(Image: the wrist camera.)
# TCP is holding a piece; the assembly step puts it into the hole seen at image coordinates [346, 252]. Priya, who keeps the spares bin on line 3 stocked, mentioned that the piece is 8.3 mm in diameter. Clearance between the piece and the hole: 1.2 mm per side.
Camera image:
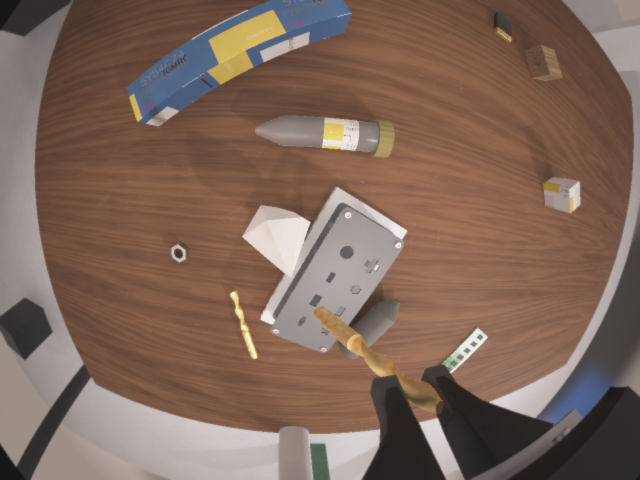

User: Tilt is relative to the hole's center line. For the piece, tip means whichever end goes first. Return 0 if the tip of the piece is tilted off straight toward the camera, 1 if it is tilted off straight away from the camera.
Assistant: 1

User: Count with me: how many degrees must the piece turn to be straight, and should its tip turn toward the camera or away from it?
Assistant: 6.0 degrees, toward the camera.

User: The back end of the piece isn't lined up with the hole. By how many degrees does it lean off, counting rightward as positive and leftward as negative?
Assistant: +21.2°

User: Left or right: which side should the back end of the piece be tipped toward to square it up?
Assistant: Left

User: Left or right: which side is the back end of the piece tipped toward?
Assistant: Right

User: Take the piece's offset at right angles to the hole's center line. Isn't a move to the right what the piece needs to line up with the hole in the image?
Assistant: Yes

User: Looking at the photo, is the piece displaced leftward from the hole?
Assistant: Yes

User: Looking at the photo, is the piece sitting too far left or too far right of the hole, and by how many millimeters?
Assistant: Too far left, 28.8 mm

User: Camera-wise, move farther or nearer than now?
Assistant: Nearer
